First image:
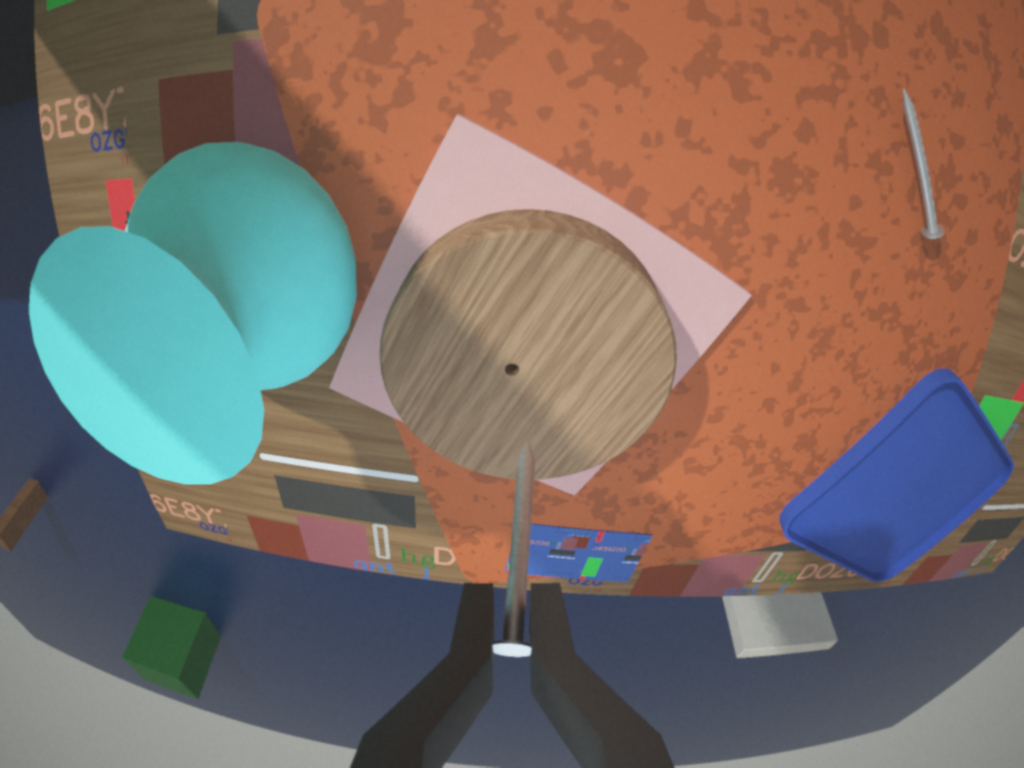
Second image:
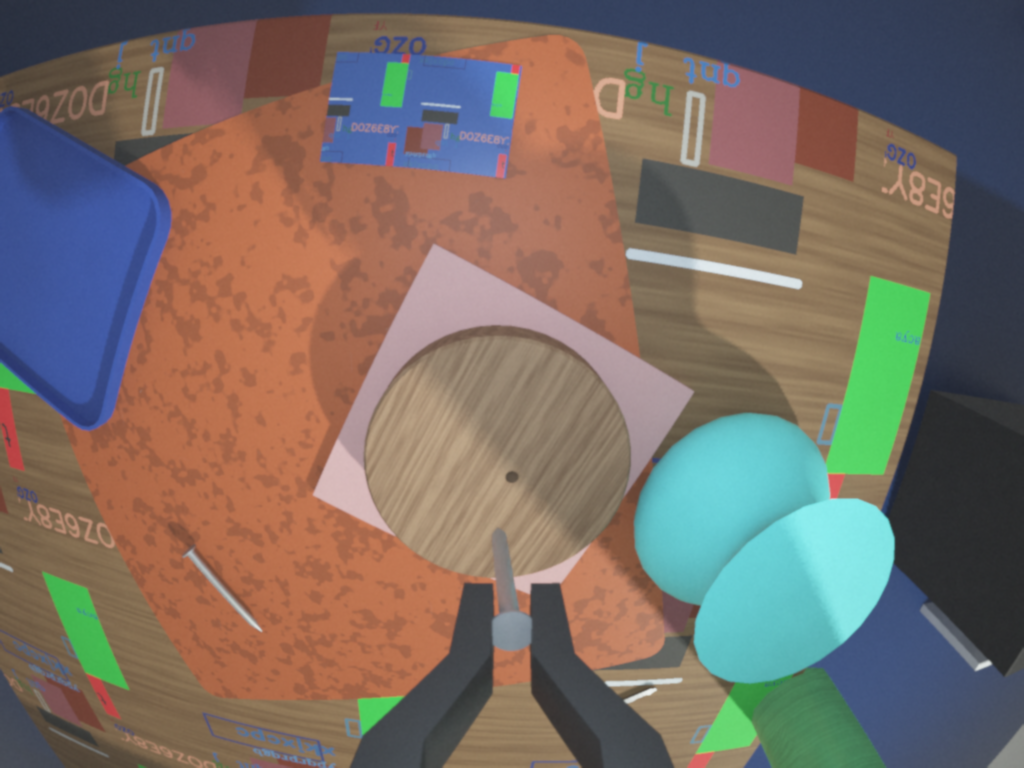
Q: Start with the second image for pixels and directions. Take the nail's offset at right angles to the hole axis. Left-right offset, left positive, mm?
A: 6.7 mm

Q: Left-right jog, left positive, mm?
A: -6.7 mm

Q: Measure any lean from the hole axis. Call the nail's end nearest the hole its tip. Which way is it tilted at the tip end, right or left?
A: left

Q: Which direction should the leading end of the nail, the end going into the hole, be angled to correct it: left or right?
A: right

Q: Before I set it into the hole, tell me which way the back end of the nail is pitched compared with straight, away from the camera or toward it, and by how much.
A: Toward the camera by 10°

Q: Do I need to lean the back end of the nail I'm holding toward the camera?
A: No.

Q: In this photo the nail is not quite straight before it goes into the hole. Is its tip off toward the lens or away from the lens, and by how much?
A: Away from the lens, 10°
